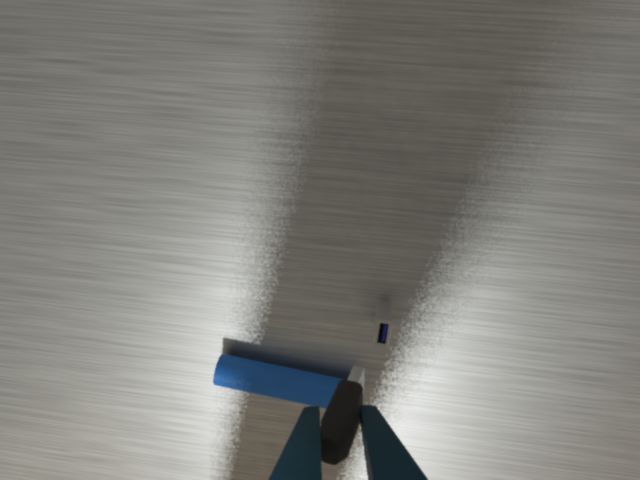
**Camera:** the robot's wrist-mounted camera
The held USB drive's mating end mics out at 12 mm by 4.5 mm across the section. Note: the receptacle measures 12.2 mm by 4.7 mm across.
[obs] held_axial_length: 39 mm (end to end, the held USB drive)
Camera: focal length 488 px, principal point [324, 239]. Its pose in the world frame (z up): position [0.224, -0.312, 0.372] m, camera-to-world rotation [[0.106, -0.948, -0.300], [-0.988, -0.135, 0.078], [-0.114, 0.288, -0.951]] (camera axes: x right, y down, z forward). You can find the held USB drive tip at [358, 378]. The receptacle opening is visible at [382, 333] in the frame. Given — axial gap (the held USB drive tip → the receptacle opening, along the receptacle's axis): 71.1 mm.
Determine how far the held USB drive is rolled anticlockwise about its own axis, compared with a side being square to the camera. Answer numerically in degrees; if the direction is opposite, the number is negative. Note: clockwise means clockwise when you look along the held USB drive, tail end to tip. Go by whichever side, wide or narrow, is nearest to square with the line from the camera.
17

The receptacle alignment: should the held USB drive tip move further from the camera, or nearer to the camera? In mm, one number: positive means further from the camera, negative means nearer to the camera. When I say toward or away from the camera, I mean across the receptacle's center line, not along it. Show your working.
Tip at [358, 378], receptacle at [382, 333]
Gap along the axis ≈ 71.1 mm
Pushed straight in, it lands at [365, 304]
Its miss has a component of 28.1 px nearer to the camera
Scale that way ≈ 1.69 px/mm
Offset = 28.1 / 1.69 = 16.6 mm
Final answer: 16.6

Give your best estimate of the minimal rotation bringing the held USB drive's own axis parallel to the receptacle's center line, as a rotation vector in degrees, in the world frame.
[11, 7, 0]

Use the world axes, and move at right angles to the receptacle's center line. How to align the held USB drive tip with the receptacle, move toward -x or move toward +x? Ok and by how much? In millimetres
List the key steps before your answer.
Move to the right ≈ 10.1 mm, along [0.10, -1.00, 0.00]
Move further from the camera ≈ 16.7 mm, along [-1.00, -0.10, 0.00]
x: 10.1 × 0.1 + 16.7 × -1.0 = -15.7 mm
Final answer: 15.7 mm -x

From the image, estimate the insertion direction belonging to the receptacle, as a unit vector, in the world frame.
[0.00, 0.00, -1.00]

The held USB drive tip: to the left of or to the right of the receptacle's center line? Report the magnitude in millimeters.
10.1 mm left

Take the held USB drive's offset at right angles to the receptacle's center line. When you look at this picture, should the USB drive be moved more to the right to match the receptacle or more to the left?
right

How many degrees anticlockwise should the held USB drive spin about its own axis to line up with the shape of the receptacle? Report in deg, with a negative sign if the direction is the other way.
-6

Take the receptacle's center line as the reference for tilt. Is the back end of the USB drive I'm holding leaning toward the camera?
No.

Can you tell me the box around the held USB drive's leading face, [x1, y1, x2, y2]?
[353, 365, 364, 392]

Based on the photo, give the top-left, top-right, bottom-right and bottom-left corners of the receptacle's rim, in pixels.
[380, 322], [388, 324], [385, 344], [376, 342]

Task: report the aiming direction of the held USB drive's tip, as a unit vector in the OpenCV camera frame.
[0.31, -0.37, 0.88]

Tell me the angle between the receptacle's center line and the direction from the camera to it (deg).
28

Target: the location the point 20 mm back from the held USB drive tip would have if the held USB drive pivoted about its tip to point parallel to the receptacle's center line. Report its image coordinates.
[356, 410]

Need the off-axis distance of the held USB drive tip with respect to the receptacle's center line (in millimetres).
19.5
